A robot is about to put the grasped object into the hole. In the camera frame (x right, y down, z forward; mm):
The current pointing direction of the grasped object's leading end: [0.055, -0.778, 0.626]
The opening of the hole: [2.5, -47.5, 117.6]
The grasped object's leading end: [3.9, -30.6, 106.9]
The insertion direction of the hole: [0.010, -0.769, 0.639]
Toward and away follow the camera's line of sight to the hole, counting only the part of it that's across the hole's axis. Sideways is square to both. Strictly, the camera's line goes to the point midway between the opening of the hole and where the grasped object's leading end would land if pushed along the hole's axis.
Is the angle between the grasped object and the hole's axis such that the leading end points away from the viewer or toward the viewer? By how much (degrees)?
toward, 1°

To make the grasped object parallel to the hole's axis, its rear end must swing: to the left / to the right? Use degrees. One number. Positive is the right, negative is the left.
3

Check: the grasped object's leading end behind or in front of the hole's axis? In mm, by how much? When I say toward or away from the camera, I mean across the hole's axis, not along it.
behind, 2.7 mm

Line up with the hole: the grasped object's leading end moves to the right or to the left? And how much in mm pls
left, 1.5 mm
